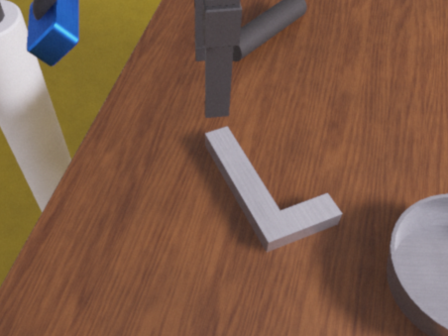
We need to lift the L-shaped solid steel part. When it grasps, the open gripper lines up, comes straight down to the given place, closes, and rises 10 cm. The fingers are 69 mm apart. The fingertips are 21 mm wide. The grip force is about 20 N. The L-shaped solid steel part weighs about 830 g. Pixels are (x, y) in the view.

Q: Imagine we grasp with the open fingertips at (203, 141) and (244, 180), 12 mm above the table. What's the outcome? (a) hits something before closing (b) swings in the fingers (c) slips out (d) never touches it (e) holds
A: a
